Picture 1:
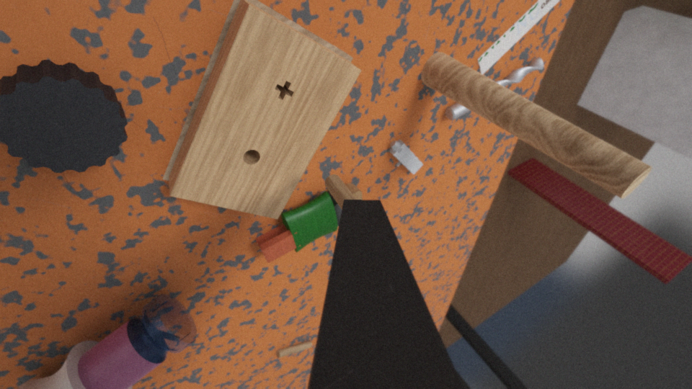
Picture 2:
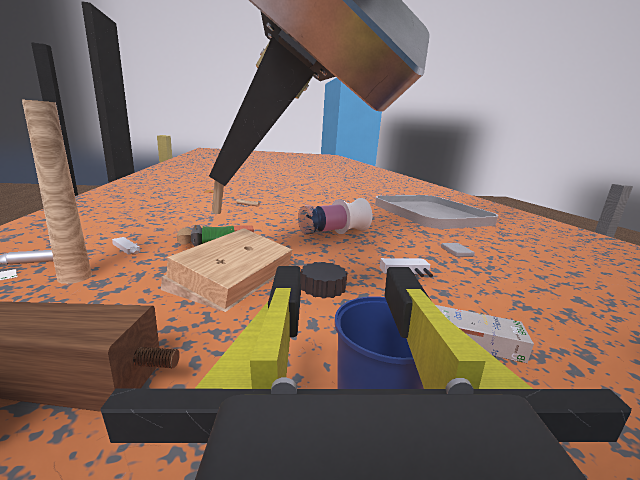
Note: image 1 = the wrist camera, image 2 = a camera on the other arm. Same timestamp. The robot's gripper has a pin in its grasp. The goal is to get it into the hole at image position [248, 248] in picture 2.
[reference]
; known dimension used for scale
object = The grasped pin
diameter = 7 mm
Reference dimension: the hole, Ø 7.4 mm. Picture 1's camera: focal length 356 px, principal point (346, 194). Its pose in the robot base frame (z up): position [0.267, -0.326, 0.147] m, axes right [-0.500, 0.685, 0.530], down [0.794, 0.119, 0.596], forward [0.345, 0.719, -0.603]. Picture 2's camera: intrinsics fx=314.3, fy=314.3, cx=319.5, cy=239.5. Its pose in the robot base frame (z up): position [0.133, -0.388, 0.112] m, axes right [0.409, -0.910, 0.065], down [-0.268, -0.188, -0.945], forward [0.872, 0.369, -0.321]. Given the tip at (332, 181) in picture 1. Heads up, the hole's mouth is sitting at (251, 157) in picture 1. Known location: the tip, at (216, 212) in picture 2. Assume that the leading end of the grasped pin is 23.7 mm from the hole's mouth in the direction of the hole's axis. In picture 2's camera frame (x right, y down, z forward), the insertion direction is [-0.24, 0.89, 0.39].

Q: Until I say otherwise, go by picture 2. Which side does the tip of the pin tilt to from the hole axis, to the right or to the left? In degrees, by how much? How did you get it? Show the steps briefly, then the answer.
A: Tip at (216, 212)
20 mm back along its center line: (218, 187)
If it were straight, that would be at (219, 187)
The difference has a component of 0.7 px to the left
At about 1.42 px/mm, that's 0.7 / 1.42 = 0.5 mm
Its back end leans asin(0.5 / 20) = 1° that way, so its tip points to the right
So: 1 degree right
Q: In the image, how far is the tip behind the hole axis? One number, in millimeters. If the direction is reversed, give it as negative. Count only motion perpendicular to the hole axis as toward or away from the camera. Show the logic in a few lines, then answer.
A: Picture 2: tip at (216, 212), hole at (248, 248)
Picture 1: tip at (332, 181), hole at (251, 157)
Let g be the gap along the axis, d the offset away from picture 2's camera, and s the offset to the right in picture 2
s ≈ -28.3 mm
In picture 2 it looks 23.4 mm out along the axis: 0.89 g + 0.45 d + 0.03 s = 23.4
In picture 1 it looks 20.6 mm out along the axis: 0.51 g + 0.85 d - 0.1 s = 20.6
Solving: g = 23.9 mm, d = 6.5 mm
So: 6.5
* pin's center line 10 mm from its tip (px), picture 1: (341, 194)
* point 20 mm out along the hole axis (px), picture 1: (261, 181)
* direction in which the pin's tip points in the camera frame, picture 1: [-0.41, -0.54, 0.74]
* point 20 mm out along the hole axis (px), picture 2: (252, 225)
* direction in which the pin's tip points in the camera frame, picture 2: [-0.22, 0.88, 0.41]
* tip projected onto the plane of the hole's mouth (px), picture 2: (213, 239)
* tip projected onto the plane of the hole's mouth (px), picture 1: (314, 154)
